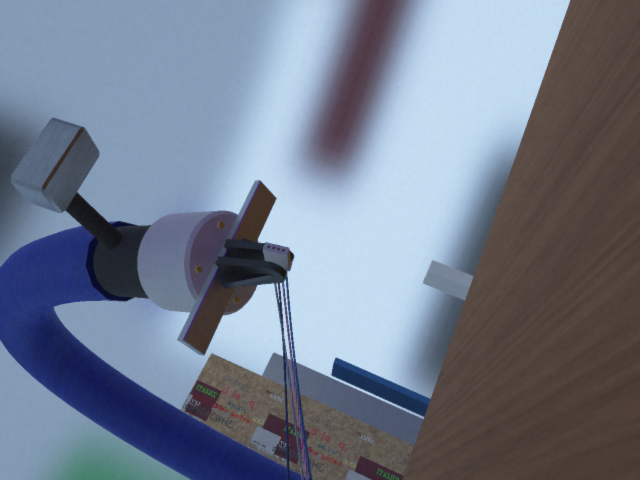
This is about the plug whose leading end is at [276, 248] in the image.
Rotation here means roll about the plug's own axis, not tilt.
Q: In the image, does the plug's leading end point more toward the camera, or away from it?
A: toward
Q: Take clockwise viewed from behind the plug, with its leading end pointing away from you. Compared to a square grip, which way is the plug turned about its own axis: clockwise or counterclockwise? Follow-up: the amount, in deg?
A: clockwise, 4°
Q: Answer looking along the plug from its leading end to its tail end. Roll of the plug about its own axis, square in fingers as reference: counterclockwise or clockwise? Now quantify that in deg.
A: counterclockwise, 4°
